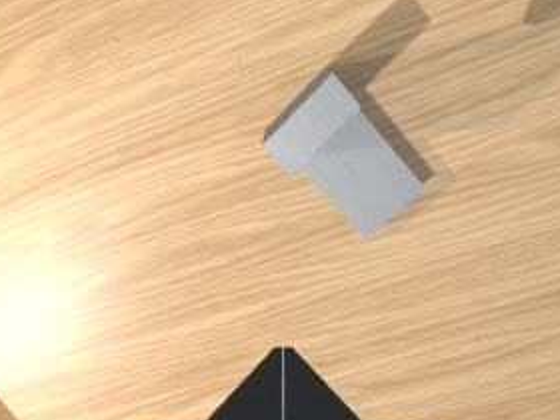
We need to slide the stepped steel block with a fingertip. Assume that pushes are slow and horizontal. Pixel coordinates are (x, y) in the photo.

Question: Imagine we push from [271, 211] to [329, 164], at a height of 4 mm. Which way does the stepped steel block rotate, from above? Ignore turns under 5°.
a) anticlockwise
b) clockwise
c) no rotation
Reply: a
